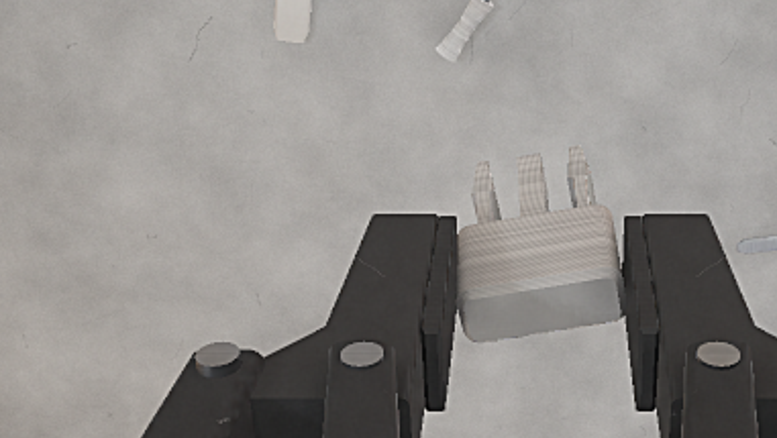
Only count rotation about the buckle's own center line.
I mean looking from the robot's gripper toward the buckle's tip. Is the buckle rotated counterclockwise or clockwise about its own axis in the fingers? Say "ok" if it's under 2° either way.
Counterclockwise

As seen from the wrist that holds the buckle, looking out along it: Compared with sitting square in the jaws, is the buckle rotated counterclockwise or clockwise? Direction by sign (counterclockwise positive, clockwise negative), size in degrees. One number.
+10

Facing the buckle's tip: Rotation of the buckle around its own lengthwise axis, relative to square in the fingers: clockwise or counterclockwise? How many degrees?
Clockwise, 10°

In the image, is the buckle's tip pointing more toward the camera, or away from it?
Away

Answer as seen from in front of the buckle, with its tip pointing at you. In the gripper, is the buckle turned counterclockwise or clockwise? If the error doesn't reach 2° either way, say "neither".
Clockwise
